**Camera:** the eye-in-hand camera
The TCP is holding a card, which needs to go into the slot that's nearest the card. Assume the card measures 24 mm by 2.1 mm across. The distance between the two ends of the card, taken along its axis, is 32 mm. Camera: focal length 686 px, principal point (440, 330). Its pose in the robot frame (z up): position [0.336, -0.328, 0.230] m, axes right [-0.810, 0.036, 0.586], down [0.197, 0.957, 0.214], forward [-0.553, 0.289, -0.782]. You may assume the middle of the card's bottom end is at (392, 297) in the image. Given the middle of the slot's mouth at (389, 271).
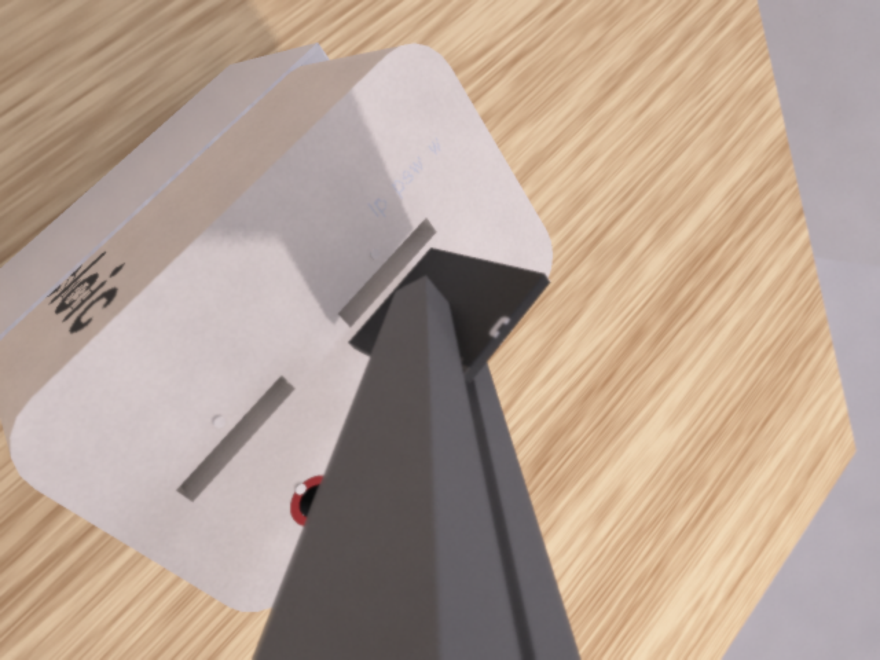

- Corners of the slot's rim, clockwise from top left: (426, 217), (437, 232), (350, 327), (337, 313)
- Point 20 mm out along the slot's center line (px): (451, 289)
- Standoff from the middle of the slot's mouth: 4.0 mm
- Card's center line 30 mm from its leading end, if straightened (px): (497, 332)
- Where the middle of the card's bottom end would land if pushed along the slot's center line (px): (381, 293)
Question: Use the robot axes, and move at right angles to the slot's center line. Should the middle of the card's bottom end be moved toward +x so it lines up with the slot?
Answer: No
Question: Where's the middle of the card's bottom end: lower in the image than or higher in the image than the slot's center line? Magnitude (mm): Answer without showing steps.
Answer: Lower, 4.4 mm
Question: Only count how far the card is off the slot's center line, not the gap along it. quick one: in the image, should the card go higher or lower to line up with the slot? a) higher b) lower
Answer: a
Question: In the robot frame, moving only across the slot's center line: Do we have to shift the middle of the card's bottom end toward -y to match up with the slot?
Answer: Yes
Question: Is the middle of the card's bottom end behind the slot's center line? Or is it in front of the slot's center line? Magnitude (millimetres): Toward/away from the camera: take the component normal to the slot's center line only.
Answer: In front, 0.2 mm
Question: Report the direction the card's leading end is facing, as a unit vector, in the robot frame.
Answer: [-0.03, 0.00, -1.00]
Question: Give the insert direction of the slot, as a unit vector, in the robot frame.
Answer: [0.00, 0.00, -1.00]
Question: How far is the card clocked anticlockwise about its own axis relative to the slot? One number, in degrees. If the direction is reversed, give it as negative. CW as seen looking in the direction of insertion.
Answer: 2
